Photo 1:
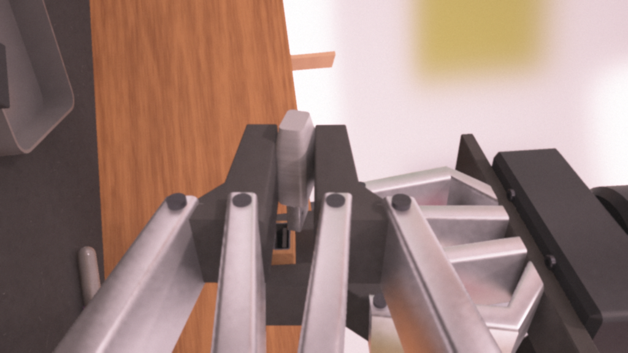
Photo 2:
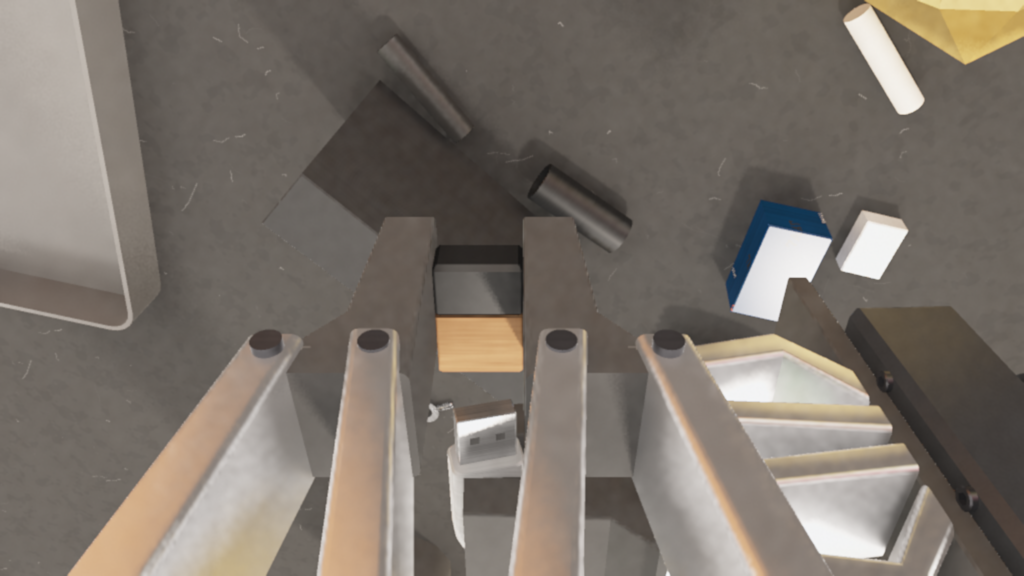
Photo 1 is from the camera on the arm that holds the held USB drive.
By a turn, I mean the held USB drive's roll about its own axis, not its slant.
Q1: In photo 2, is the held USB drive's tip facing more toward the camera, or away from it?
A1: toward
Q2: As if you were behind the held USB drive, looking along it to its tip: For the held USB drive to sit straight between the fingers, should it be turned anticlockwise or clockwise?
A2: anticlockwise
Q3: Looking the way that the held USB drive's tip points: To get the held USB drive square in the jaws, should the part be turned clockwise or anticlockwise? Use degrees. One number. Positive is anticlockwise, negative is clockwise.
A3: 12
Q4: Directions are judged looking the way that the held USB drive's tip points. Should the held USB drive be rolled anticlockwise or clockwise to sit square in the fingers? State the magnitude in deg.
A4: anticlockwise, 12 deg
